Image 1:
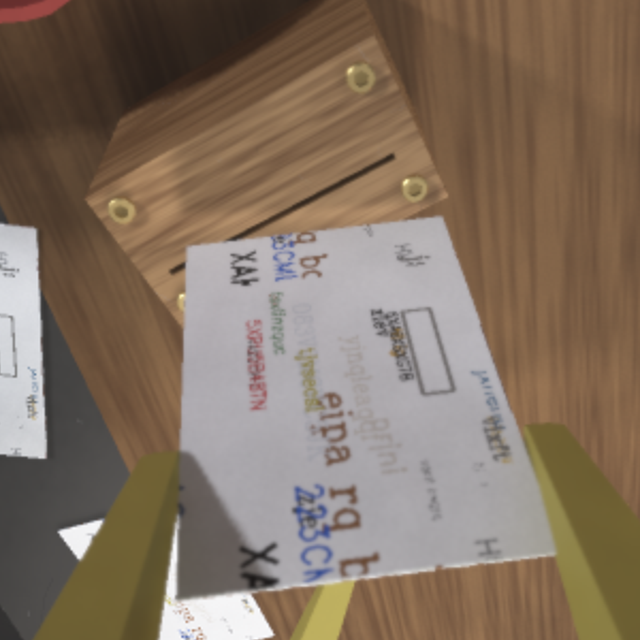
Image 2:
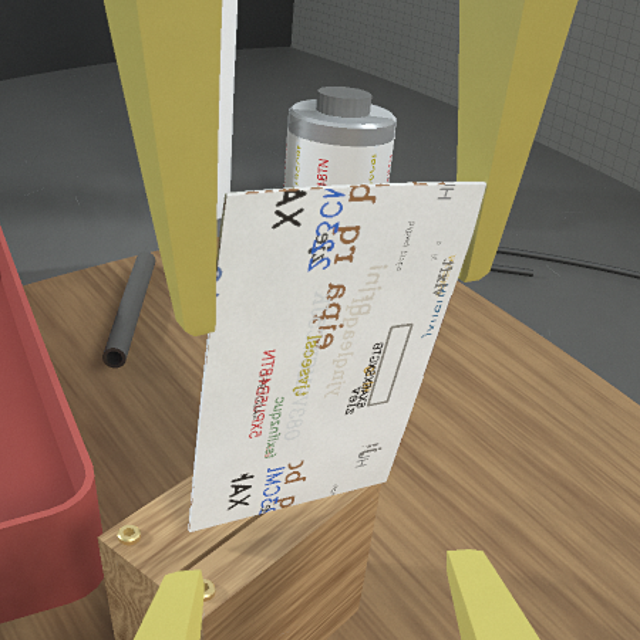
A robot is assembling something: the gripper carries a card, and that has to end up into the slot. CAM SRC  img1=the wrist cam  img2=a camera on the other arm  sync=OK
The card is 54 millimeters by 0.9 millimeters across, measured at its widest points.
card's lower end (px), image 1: [314, 232]
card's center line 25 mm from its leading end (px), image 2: [309, 431]
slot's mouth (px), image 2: [259, 514]
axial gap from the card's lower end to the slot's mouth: 0.0032 m
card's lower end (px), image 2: [292, 504]
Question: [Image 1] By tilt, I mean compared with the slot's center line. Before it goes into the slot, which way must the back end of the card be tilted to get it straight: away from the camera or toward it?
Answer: The back end must be tilted 7° toward the camera.
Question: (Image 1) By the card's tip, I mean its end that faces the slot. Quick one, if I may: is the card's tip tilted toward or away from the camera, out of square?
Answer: Toward
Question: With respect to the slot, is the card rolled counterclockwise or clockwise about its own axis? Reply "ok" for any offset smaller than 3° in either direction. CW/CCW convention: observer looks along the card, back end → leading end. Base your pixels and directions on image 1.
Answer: clockwise
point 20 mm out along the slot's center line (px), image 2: [261, 451]
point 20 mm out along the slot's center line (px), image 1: [277, 261]
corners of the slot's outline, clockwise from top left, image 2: [179, 570], [324, 464], [328, 467], [183, 573]
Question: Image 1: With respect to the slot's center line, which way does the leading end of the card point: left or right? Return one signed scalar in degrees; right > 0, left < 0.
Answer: -3
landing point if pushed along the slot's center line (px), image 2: [291, 514]
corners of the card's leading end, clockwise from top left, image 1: [193, 245], [435, 216], [435, 220], [194, 248]
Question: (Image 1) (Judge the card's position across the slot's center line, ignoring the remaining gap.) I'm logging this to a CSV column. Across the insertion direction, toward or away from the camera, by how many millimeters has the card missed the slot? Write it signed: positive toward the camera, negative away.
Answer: -2.3
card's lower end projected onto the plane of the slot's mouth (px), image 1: [314, 225]
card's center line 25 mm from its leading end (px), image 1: [326, 305]
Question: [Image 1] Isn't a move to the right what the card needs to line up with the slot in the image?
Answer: No
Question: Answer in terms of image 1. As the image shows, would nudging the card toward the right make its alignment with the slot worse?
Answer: Yes
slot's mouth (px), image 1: [277, 216]
